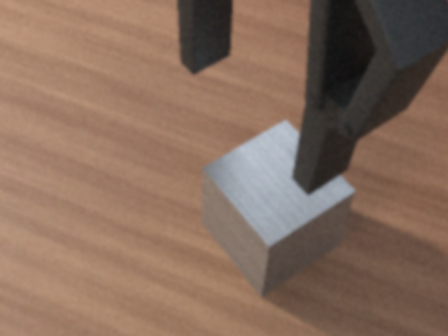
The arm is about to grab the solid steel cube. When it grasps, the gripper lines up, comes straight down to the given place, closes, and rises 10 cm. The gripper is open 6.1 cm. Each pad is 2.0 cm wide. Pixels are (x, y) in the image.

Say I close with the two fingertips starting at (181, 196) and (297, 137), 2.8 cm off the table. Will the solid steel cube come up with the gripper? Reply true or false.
true
